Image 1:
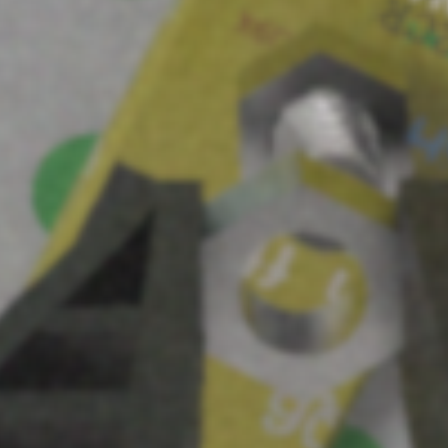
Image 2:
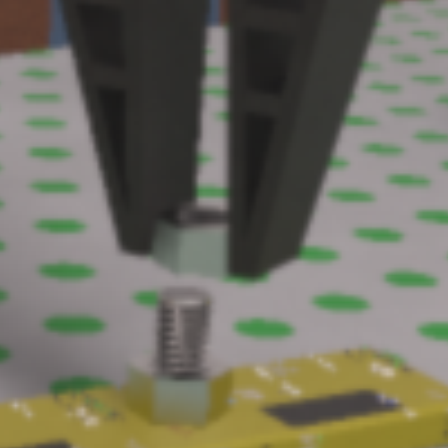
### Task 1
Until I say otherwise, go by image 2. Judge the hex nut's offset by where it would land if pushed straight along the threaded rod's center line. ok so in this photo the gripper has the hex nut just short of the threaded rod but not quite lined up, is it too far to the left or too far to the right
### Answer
too far to the right
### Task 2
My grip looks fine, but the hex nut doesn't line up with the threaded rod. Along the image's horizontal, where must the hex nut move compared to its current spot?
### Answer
To the left of it.
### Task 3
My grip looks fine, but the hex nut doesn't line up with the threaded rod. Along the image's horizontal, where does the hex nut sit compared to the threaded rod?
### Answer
To the right of it.
